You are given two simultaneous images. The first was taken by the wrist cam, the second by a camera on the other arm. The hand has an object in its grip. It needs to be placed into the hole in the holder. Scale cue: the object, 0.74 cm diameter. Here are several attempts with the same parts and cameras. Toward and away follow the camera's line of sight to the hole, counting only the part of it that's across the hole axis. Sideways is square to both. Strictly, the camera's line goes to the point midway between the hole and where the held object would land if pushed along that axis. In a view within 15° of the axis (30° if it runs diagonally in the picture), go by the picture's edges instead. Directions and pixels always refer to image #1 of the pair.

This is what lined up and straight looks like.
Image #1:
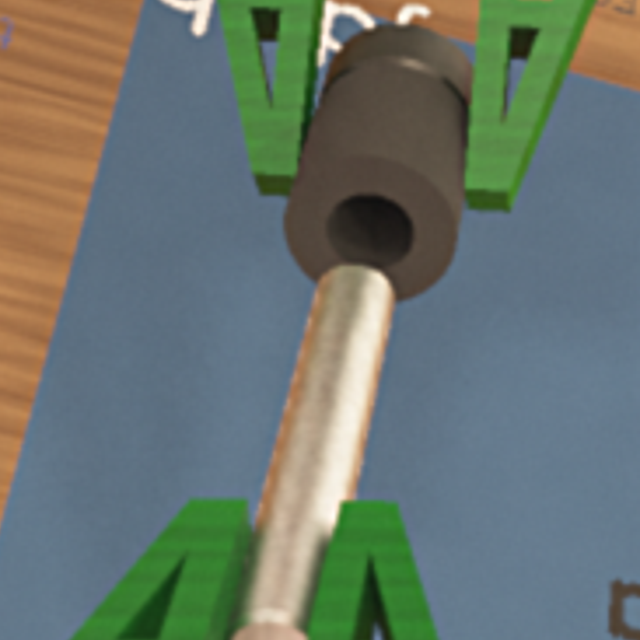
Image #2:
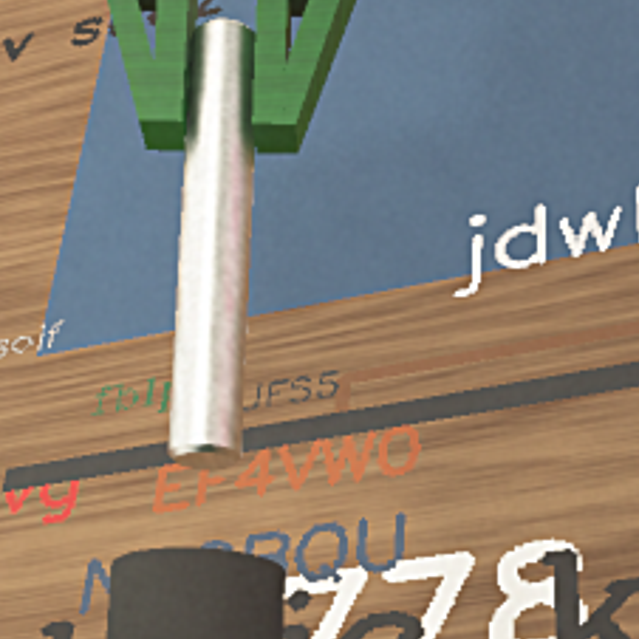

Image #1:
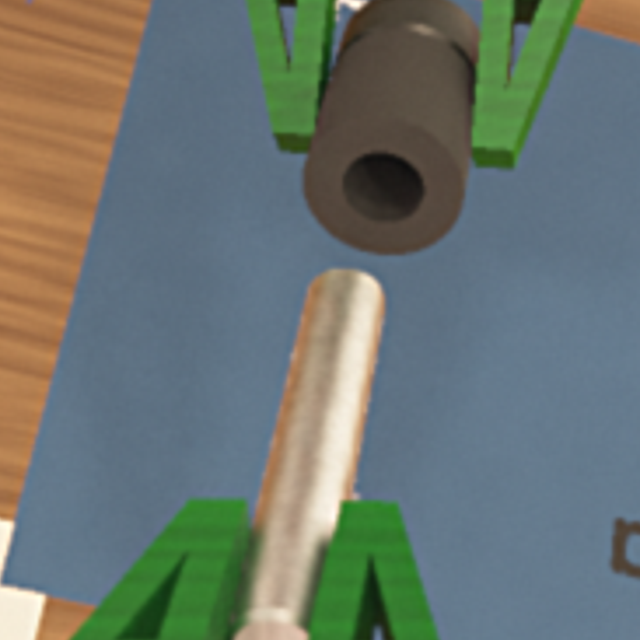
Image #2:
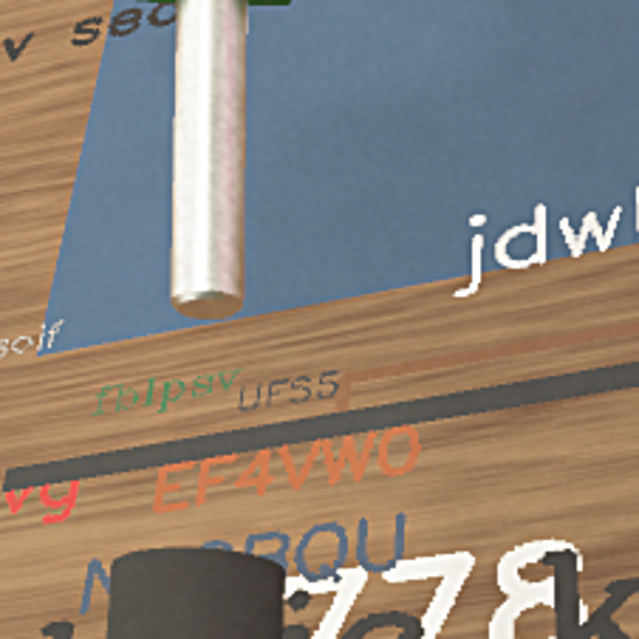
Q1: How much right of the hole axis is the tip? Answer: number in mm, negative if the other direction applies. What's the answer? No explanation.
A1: -1.0
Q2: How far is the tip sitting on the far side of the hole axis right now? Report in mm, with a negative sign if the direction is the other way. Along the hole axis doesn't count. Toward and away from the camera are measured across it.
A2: -3.9
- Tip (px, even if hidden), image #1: [346, 298]
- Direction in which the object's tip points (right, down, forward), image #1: [-0.01, -0.57, 0.82]

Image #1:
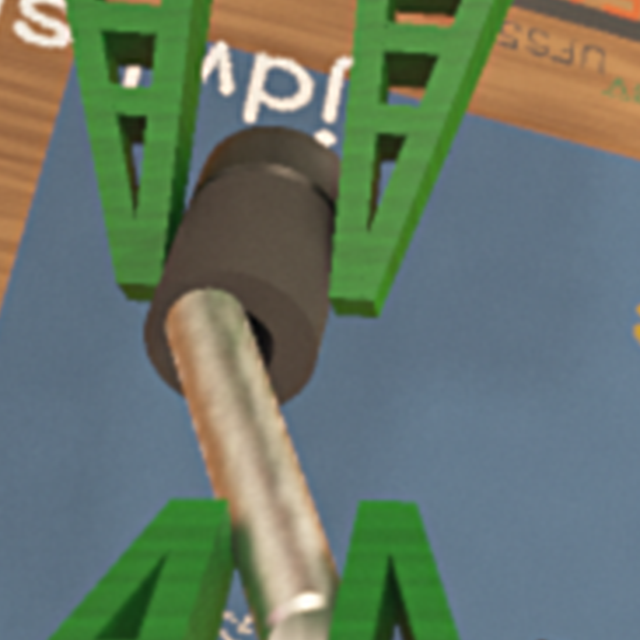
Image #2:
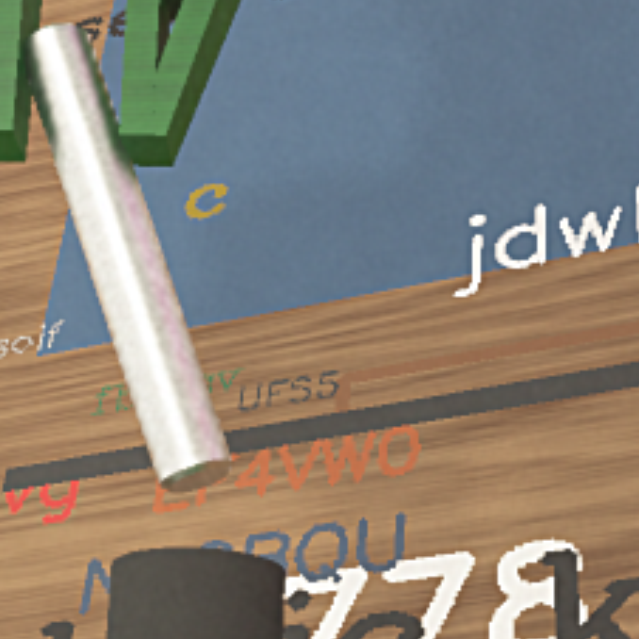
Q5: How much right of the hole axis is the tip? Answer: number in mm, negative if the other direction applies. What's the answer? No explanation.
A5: -3.0
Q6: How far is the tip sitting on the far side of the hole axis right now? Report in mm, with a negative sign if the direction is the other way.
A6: -6.8
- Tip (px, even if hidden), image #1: [204, 320]
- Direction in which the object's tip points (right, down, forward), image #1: [-0.33, -0.51, 0.79]

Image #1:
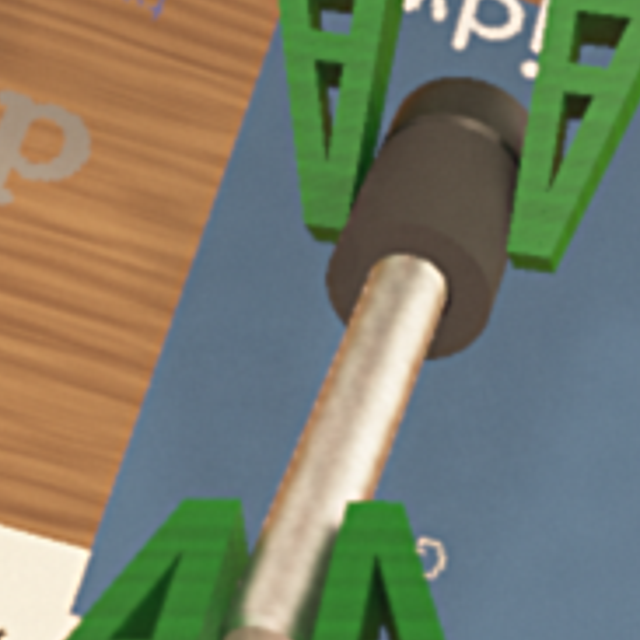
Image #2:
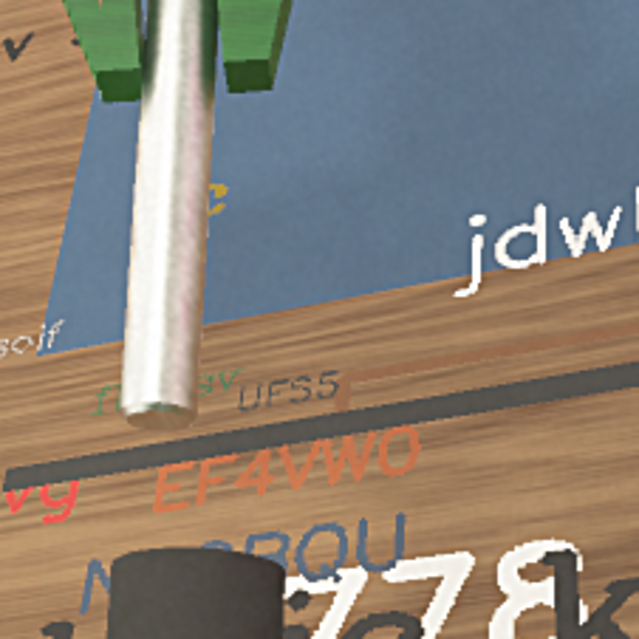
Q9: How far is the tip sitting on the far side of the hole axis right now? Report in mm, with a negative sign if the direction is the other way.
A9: -10.4
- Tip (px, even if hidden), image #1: [409, 284]
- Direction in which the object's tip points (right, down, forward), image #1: [0.14, -0.61, 0.78]
